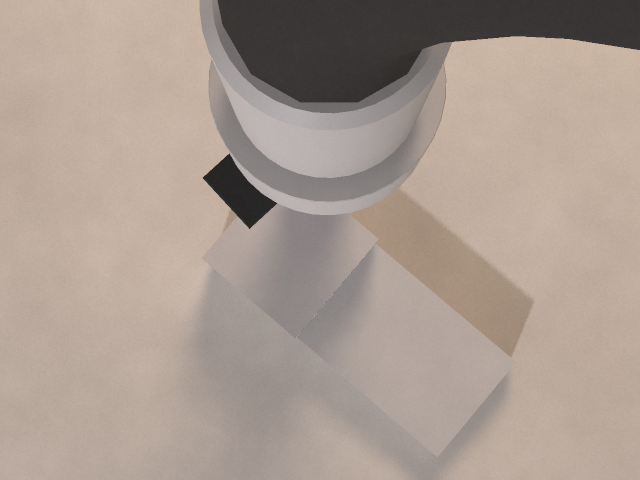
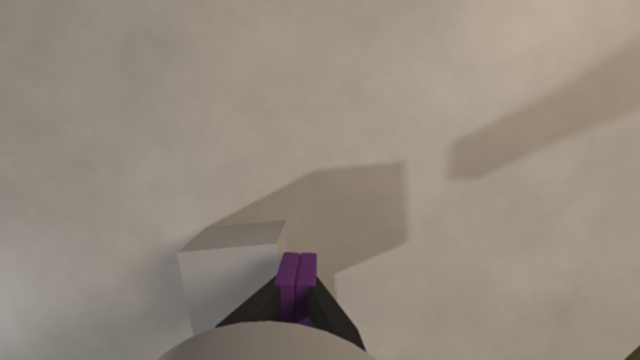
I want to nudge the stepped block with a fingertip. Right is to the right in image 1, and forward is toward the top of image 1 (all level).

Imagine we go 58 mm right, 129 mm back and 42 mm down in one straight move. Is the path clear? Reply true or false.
false
